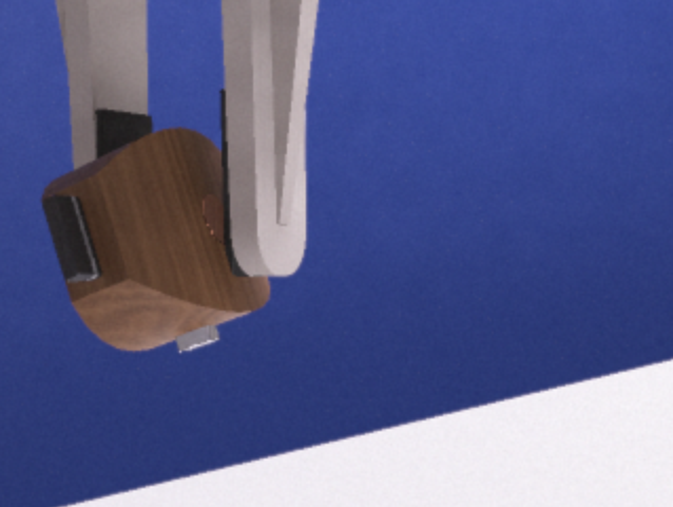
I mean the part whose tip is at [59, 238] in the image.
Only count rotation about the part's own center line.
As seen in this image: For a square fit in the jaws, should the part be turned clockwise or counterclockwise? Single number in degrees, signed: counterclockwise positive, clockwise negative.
-18
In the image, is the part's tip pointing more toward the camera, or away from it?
toward
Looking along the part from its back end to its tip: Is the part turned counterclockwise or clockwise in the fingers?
clockwise
